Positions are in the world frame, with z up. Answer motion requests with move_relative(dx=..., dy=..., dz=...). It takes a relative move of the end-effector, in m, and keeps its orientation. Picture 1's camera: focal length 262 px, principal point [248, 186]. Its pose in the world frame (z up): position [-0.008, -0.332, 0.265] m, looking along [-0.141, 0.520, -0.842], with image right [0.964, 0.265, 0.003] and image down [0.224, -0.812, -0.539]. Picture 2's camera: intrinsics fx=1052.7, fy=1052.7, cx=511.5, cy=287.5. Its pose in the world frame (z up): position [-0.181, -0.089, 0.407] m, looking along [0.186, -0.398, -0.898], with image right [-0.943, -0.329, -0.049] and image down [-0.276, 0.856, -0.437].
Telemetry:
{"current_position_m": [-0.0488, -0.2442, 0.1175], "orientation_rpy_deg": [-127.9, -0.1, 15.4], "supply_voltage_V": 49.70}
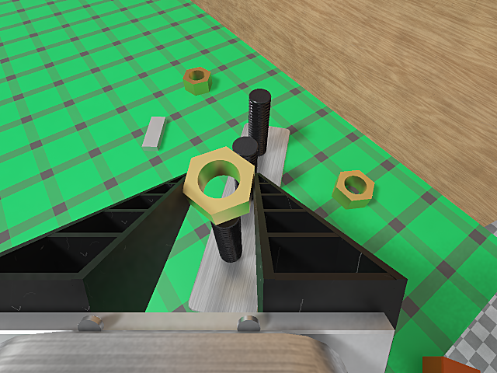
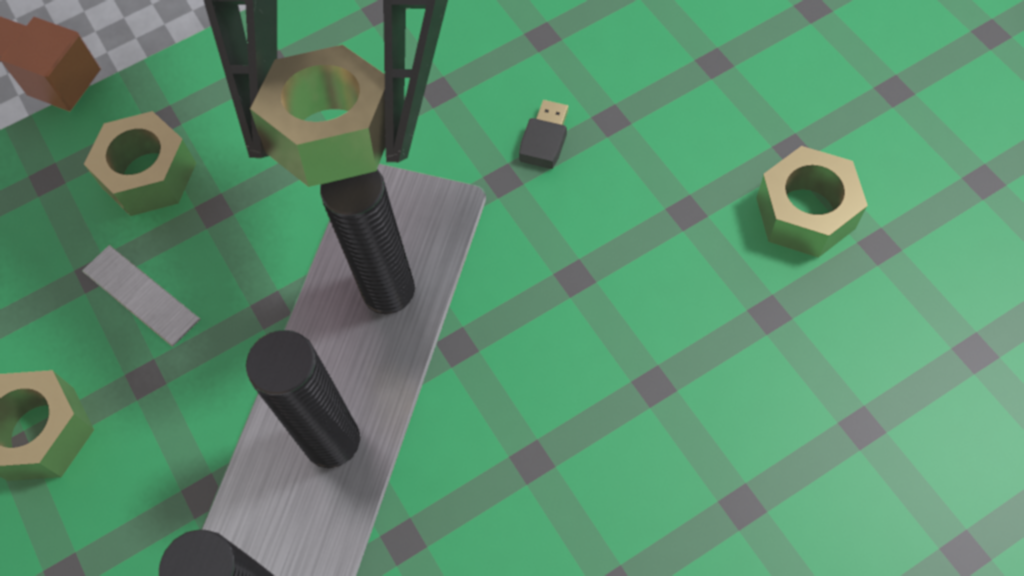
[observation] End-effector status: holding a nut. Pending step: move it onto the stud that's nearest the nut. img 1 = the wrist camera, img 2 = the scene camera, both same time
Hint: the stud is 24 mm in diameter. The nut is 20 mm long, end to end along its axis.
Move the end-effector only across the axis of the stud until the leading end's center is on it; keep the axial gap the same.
move_relative(dx=-0.0010, dy=-0.0003, dz=0.0000)
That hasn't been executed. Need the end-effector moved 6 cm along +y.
move_relative(dx=0.0000, dy=0.0600, dz=0.0000)
